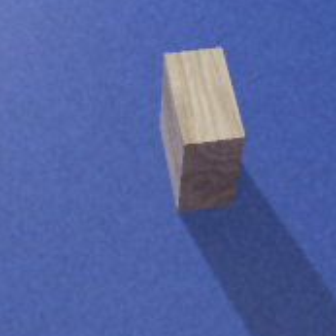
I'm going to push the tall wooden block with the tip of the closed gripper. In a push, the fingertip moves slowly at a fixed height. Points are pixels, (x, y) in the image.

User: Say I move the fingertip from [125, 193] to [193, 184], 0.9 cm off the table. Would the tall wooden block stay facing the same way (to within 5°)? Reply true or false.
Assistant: false

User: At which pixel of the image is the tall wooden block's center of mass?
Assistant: [199, 131]
